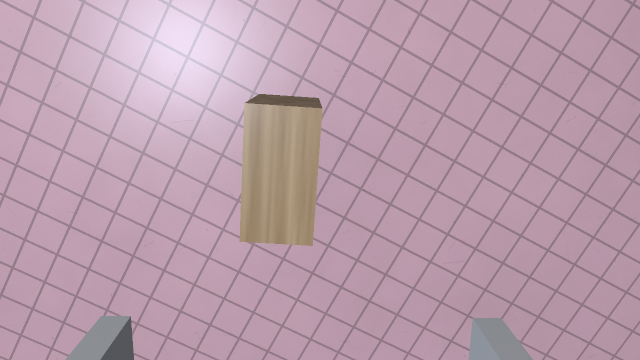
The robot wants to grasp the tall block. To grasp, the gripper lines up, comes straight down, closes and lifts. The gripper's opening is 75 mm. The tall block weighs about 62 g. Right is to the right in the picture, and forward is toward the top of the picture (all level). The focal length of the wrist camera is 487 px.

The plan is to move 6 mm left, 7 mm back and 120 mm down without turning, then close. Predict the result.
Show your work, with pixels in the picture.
Open fingertips: [211, 218] and [372, 220]
Their height above the table: 32 mm
Way in: clear.
The fingers overlap it by 29 mm from their tips.
Width at the pads: 29 mm
Once gripped, the pads press on it head-on.
Weight: about 62 g
Center of mass: [283, 162], 25 mm horizontally from the middle of where it's gripped
The pads can hold that.
Answer: It's held firmly, and lifts cleanly.
